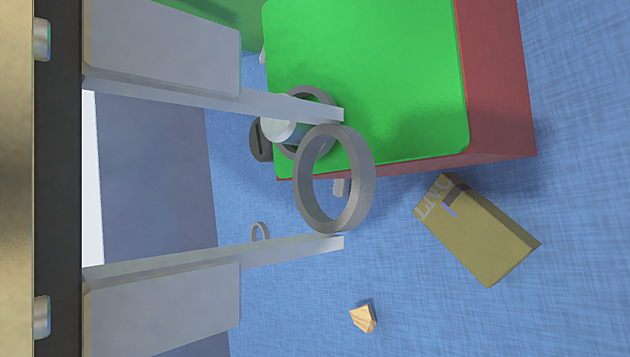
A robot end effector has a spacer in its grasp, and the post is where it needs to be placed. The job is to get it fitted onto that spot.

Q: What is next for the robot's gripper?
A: Swing the spacer's tail end 4 degrees up in the image and 19 degrees toward the camera, pivoting on its leading end. Move the spacer 18.5 mm up in the image and 38.0 mm away from the camera. Then guide it straight on.
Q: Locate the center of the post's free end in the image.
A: (274, 117)
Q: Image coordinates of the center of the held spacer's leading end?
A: (337, 178)
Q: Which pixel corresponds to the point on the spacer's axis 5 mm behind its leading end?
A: (325, 178)
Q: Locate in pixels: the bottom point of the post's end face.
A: (272, 137)
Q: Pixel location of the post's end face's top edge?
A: (277, 96)
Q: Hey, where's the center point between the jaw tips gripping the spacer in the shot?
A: (332, 178)
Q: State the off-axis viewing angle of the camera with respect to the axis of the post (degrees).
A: 43
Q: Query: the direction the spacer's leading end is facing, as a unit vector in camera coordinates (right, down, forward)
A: [0.81, -0.01, 0.59]
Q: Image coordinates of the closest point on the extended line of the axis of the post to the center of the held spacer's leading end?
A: (261, 113)
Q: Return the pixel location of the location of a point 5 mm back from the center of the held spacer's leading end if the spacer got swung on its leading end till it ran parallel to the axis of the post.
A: (329, 178)
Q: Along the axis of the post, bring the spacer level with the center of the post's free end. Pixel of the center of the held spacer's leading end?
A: (348, 178)
